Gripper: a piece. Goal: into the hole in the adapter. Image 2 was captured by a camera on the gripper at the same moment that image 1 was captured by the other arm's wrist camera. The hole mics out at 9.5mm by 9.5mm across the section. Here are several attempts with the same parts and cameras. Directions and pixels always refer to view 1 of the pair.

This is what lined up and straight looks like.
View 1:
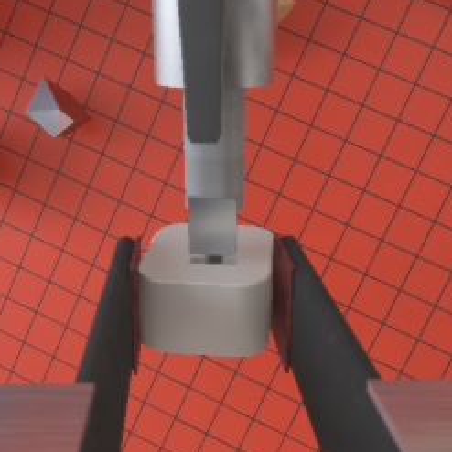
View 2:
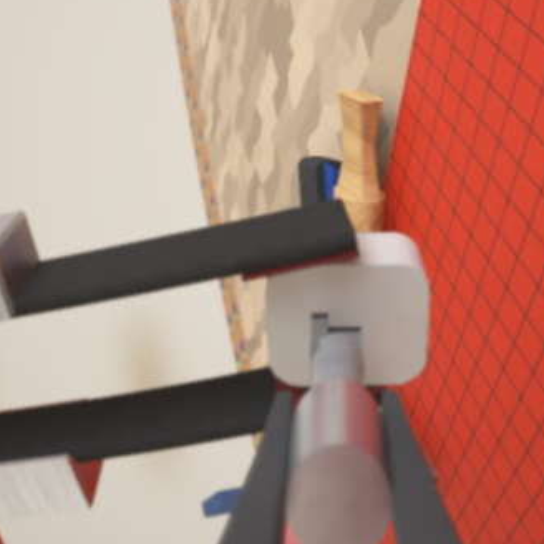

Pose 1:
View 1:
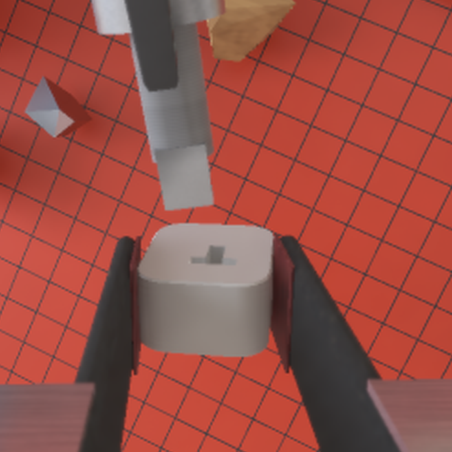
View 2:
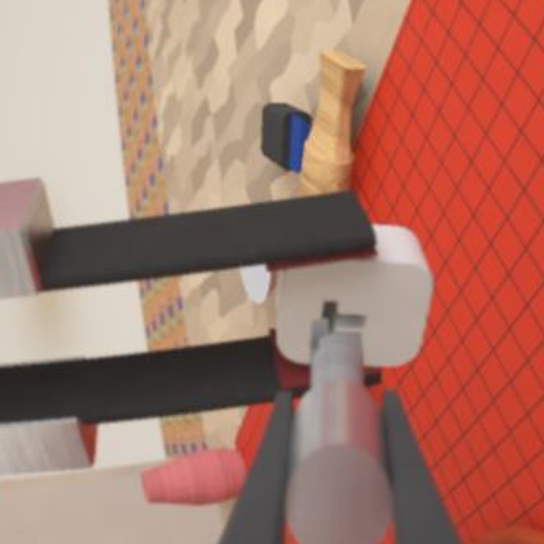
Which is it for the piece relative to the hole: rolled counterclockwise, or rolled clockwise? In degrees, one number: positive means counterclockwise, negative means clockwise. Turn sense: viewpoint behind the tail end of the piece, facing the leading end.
7
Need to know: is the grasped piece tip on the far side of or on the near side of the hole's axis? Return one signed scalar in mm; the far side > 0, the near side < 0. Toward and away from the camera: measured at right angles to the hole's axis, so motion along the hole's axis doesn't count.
-2.5
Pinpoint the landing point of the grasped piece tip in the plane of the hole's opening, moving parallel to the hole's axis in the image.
x=191, y=260
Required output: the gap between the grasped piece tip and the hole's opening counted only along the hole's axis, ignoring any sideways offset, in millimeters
13.2 mm
